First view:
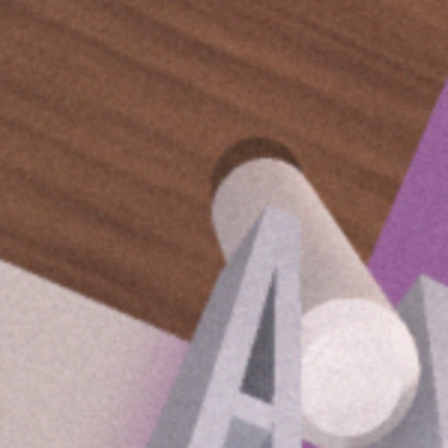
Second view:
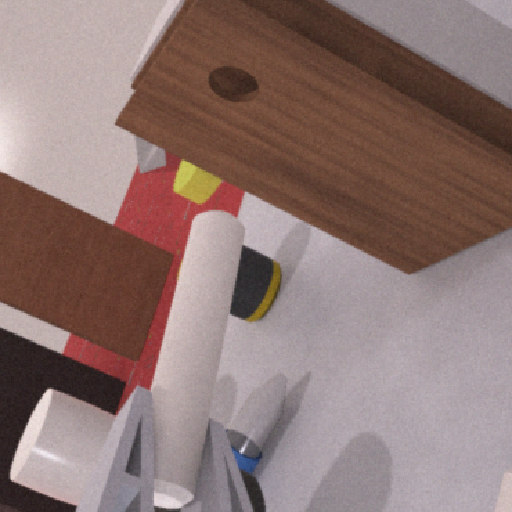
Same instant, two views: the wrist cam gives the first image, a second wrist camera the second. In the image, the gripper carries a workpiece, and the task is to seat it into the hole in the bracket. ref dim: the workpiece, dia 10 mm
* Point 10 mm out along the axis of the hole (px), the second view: (221, 120)
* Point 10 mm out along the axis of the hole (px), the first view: (273, 195)
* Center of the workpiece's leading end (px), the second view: (219, 221)
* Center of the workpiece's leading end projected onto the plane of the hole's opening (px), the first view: (208, 171)
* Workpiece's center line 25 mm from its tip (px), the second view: (193, 340)
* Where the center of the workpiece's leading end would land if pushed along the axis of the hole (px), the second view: (259, 95)
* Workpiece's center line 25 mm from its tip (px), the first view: (296, 275)
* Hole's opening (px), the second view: (233, 85)
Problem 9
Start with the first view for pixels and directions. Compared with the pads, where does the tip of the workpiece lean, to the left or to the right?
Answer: Right
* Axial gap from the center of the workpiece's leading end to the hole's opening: 32.2 mm
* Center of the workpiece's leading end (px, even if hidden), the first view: (262, 207)
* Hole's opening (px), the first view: (256, 184)
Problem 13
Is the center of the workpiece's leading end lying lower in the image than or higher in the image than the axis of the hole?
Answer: Higher
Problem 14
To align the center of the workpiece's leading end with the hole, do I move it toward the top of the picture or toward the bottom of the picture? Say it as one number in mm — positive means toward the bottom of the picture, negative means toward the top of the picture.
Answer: 1.7
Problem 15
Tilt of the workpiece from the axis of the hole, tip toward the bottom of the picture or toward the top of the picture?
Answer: Up
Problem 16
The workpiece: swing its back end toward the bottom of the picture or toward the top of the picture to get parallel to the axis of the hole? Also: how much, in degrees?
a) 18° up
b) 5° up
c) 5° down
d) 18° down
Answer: b
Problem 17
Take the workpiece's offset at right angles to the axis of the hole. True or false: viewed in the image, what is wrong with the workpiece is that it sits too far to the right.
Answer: False
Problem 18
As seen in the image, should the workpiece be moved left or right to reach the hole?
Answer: Right
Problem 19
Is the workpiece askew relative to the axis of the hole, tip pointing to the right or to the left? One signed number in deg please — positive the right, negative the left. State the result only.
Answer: 5
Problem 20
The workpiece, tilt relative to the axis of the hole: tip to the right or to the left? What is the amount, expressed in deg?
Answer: Right, 5°
